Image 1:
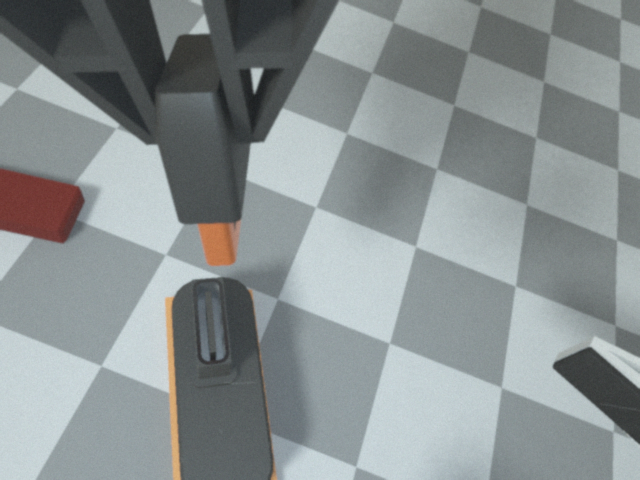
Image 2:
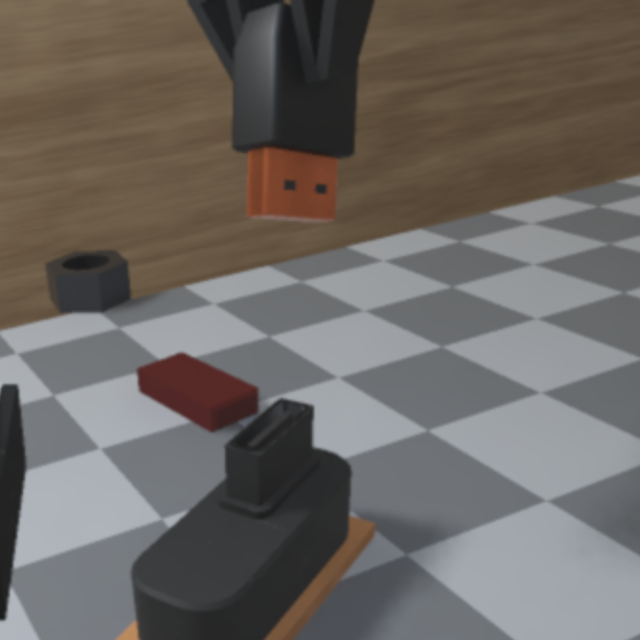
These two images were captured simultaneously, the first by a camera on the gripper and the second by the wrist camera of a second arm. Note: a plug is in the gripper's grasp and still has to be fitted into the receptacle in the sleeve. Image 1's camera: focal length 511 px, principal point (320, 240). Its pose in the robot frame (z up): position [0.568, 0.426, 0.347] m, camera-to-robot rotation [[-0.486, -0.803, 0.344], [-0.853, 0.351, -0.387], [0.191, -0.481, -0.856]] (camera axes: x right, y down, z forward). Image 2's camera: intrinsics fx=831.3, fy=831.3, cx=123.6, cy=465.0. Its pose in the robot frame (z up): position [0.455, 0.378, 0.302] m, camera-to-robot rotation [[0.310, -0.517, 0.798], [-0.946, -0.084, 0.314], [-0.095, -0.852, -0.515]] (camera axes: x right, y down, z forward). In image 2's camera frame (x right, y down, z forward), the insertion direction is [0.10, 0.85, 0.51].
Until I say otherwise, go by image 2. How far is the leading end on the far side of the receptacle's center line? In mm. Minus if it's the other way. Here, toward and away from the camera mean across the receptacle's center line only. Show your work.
Image 2: leading end at (292, 219), receptacle at (270, 424)
Image 1: leading end at (226, 226), receptacle at (210, 319)
Let g be the gap along the axis, d the offset away from image 2's camera, and s the offset to the right in image 2
s ≈ 4.2 mm
In image 2 it looks 38.6 mm out along the axis: 0.88 g + 0.48 d - 0.01 s = 38.6
In image 1 it looks 18.2 mm out along the axis: 0.34 g + 0.78 d + 0.52 s = 18.2
Solving: g = 42.9 mm, d = 1.8 mm
=> +1.8

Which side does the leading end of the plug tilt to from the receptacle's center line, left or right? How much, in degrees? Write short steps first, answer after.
Leading end at (292, 219)
30 mm back along its center line: (297, 46)
If it were straight, that would be at (294, 41)
The difference has a component of 4.8 px right
At about 5.85 px/mm, that's 4.8 / 5.85 = 0.8 mm
Its back end leans asin(0.8 / 30) = 2° that way, so its leading end points left
=> 2 degrees left

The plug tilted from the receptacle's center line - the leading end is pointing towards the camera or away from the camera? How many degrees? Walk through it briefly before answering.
If it were straight, the plug would be seen about 75° from end-on
It's seen about 94° from end-on
Its back end leans 94 - 75 = 19° away from the camera, so its leading end points towards the camera
=> 19 degrees towards

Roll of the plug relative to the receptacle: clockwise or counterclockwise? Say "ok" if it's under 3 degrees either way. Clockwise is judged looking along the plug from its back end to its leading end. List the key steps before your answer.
Across its leading end, its midline runs from (280, 220) to (304, 218)
Matched to the receptacle, that would run from (279, 220) to (306, 218)
So it's rolled about 11° clockwise
=> Clockwise

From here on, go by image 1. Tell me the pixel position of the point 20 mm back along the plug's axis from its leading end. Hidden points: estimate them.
(210, 141)

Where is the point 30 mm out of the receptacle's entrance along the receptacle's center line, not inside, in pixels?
(211, 271)

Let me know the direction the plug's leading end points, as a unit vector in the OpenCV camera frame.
[0.01, 0.72, 0.70]

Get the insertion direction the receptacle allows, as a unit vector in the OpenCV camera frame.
[-0.19, 0.48, 0.86]

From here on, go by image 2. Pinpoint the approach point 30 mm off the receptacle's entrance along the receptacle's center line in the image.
(269, 290)

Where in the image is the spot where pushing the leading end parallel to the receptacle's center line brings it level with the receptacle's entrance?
(290, 421)

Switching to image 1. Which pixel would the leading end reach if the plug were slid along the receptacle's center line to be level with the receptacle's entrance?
(221, 307)

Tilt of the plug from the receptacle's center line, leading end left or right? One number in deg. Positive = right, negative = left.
+10

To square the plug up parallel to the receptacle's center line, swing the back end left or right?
Right
